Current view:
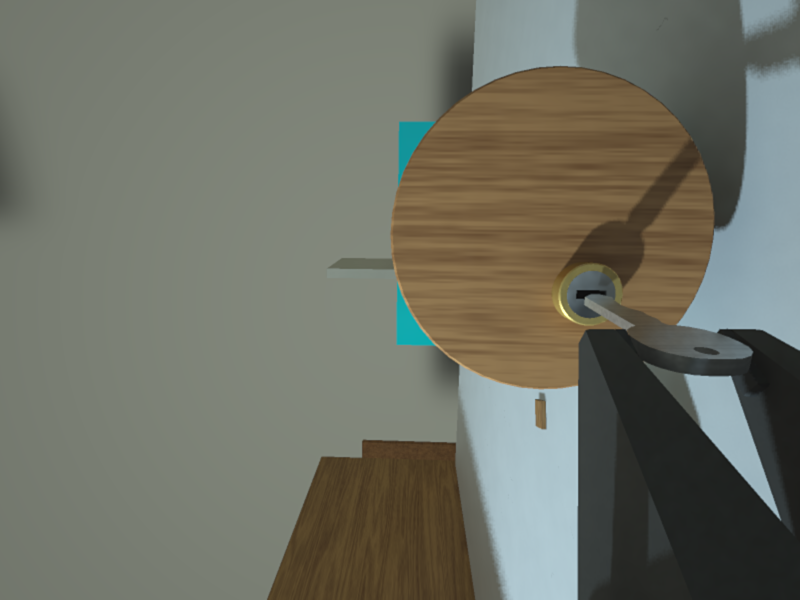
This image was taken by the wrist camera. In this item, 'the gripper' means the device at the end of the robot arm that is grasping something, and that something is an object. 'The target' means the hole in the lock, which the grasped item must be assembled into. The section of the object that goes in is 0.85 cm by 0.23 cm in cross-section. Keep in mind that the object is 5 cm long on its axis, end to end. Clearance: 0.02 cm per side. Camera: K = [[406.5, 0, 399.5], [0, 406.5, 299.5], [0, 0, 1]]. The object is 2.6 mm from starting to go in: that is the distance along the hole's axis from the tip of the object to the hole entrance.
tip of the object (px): (594, 298)
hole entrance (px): (591, 294)
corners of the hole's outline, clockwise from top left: (576, 289), (606, 290), (605, 299), (575, 299)
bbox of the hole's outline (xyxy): [575, 289, 606, 299]
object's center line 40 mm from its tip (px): (684, 348)
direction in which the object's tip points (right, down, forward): [0.01, -0.25, 0.97]
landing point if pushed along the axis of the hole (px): (591, 297)
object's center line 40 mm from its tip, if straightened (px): (681, 324)

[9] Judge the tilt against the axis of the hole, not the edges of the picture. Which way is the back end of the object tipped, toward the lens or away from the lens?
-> Away from the lens

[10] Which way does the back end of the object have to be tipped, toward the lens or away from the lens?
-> Toward the lens

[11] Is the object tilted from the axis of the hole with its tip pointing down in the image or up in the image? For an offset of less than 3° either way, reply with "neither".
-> up
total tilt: 7°
